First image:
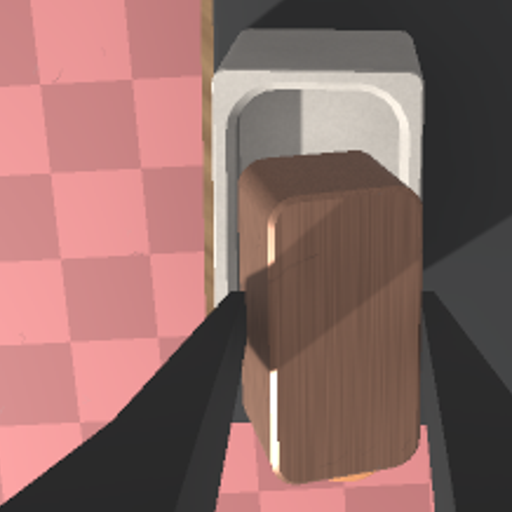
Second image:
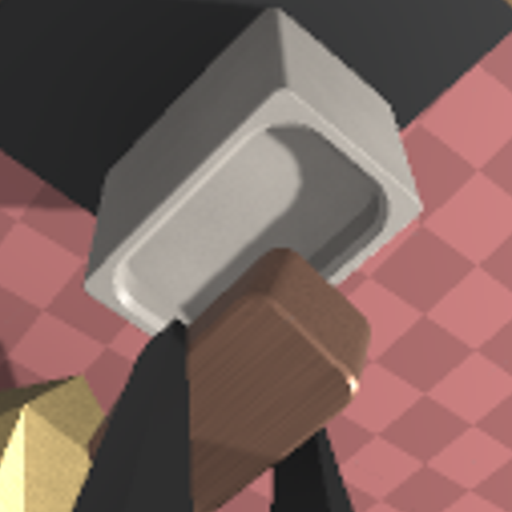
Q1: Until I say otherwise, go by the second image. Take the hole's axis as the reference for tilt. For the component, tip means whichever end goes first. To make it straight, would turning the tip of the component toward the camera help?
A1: Yes
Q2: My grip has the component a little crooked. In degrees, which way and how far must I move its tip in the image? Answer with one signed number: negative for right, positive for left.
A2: 13°
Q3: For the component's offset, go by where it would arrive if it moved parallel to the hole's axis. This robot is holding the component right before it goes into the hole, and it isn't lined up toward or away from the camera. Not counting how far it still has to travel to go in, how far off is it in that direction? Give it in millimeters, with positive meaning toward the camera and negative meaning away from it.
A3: -1 mm
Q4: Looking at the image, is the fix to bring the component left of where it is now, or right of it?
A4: The fix is to bring it right.
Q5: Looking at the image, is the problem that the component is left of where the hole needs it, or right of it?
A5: It's left of it.
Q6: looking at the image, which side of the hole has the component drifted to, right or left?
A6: left
